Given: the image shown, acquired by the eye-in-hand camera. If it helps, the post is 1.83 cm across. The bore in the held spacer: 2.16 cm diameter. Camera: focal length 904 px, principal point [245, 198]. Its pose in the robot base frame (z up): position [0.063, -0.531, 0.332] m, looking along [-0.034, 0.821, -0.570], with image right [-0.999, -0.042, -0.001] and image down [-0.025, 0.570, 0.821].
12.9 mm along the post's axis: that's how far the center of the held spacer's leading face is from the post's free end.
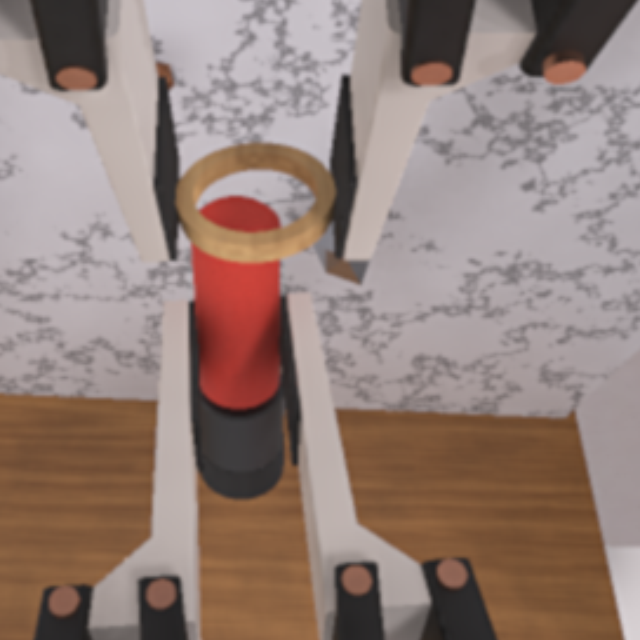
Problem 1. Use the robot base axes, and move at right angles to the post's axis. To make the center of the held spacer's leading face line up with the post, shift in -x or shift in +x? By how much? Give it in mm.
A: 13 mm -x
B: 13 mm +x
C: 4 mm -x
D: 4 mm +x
D
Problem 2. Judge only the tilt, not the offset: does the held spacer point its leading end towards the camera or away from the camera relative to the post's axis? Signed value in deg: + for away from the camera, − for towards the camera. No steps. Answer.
+5
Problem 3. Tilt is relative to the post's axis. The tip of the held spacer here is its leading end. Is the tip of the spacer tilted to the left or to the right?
The tip is tilted to the right.
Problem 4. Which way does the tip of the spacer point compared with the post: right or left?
Right
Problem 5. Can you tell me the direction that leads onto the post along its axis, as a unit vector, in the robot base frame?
[-0.06, 0.94, 0.34]
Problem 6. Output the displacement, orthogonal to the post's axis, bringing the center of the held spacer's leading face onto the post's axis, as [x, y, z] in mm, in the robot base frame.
[3.9, 5.5, -14.5]
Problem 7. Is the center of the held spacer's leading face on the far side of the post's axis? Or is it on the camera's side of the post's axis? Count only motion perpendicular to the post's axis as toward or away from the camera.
Camera's side
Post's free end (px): [235, 215]
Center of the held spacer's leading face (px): [256, 208]
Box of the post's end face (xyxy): [199, 195, 270, 237]
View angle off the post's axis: 54°
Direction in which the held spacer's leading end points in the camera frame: [0.06, 0.76, 0.65]
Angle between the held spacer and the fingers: 23°
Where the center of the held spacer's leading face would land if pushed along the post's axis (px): [256, 264]
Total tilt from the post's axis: 6°
